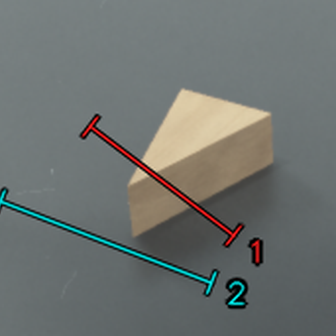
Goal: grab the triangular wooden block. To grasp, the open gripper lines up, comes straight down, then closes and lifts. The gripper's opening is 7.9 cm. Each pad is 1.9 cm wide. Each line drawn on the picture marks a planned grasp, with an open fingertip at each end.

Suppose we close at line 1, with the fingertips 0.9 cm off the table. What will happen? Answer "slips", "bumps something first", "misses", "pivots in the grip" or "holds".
holds
